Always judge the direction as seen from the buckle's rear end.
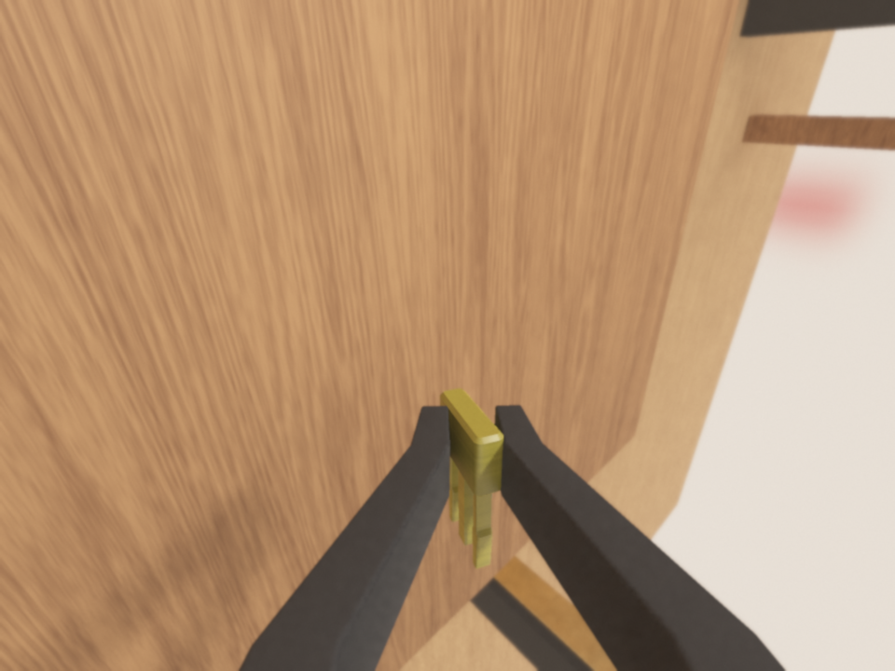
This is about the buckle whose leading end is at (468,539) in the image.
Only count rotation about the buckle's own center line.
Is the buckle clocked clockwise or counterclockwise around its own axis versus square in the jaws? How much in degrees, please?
19° counterclockwise
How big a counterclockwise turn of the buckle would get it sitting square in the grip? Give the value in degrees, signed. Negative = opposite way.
-19
